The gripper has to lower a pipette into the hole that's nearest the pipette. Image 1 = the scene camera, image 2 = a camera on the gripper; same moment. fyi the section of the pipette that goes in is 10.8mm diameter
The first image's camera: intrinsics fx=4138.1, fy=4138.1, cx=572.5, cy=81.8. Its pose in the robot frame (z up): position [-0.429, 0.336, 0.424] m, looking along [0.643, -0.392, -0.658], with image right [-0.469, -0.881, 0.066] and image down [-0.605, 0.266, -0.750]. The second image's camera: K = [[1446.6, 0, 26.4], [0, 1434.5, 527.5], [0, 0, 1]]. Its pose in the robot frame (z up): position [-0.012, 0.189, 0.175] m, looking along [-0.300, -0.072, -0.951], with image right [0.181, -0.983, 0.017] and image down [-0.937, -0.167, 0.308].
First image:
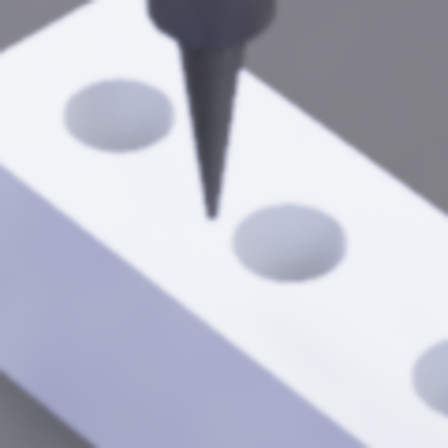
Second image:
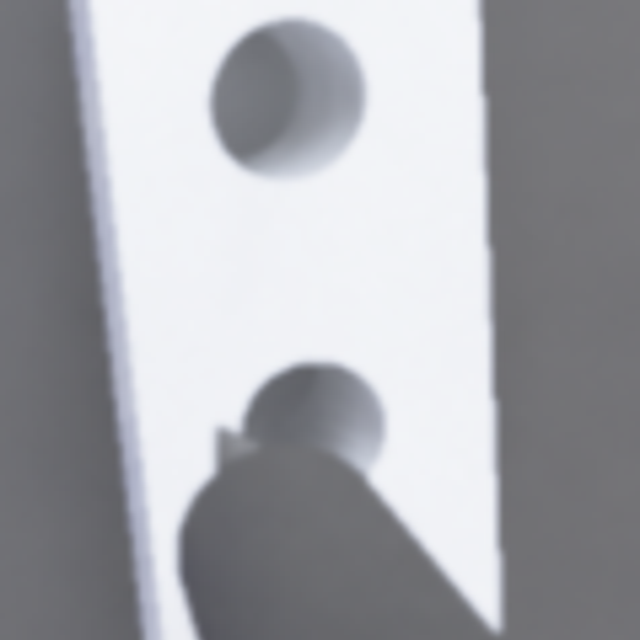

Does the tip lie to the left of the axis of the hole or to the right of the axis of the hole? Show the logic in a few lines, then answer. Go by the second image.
Tip at [221, 432], hole at [313, 432]
Gap along the axis ≈ 9.5 mm
Pushed straight in, it lands at [209, 412]
Its miss has a component of 105.1 px to the left
Scale that way ≈ 8.86 px/mm
Offset = 105.1 / 8.86 = 11.9 mm
So: left
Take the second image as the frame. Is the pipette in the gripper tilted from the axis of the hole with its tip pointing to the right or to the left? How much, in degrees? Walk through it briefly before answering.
Tip at [221, 432]
50 mm back along its center line: [309, 598]
If it were straight, that would be at [320, 598]
The difference has a component of 11.3 px to the left
At about 13.64 px/mm, that's 11.3 / 13.64 = 0.8 mm
Its back end leans asin(0.8 / 50) = 1° that way, so its tip points to the right
So: 1° right
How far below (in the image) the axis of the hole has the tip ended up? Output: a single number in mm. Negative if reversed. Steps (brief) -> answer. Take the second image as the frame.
Tip at [221, 432], hole at [313, 432]
Gap along the axis ≈ 9.5 mm
Pushed straight in, it lands at [209, 412]
Its miss has a component of 20.7 px toward the top of the picture
Scale that way ≈ 8.6 px/mm
Offset = 20.7 / 8.6 = 2.4 mm
So: -2.4
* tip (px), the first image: [212, 217]
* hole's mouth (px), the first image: [289, 242]
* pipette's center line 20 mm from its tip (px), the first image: [211, 111]
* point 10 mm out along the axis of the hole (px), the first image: [291, 191]
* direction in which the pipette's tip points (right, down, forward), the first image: [-0.05, 0.74, 0.67]
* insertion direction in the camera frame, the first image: [-0.07, 0.75, 0.66]
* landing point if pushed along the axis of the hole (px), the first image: [211, 265]
